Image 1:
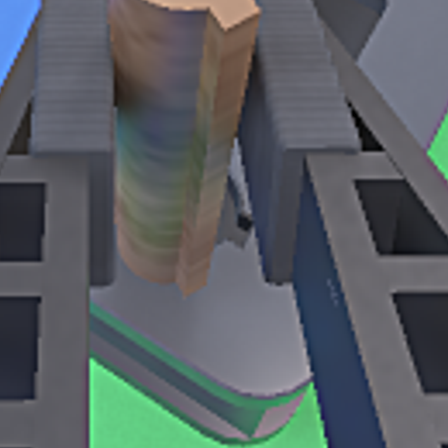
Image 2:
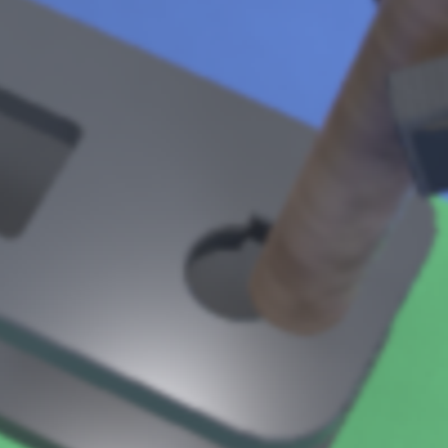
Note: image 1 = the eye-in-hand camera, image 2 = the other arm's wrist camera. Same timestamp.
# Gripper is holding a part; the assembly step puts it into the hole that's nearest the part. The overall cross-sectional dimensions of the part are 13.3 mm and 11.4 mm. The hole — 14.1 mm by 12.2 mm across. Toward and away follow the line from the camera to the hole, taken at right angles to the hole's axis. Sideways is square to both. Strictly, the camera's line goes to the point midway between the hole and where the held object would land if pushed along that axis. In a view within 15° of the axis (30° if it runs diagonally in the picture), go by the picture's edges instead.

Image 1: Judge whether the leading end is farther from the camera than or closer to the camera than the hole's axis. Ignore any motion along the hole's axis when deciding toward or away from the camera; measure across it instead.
Closer
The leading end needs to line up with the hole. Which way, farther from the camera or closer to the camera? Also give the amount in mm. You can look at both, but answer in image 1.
Farther, 6 mm
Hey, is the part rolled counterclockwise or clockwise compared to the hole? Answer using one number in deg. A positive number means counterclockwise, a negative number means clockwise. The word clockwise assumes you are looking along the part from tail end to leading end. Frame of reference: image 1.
-28.1
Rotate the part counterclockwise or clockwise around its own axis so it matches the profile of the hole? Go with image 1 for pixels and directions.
Counterclockwise
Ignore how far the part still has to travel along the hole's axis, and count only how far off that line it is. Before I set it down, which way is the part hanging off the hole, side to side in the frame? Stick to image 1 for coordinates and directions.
Left
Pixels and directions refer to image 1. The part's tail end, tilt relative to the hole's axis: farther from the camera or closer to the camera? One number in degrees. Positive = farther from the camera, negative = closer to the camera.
-2.8
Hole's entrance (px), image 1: [192, 199]
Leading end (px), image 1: [163, 236]
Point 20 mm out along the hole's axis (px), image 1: [205, 130]
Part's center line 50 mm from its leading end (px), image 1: [177, 46]
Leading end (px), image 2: [299, 290]
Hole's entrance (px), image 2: [240, 273]
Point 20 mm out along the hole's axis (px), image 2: [276, 172]
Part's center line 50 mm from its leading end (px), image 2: [439, 18]
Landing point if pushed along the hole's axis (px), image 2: [295, 302]
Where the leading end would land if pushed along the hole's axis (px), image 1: [162, 243]
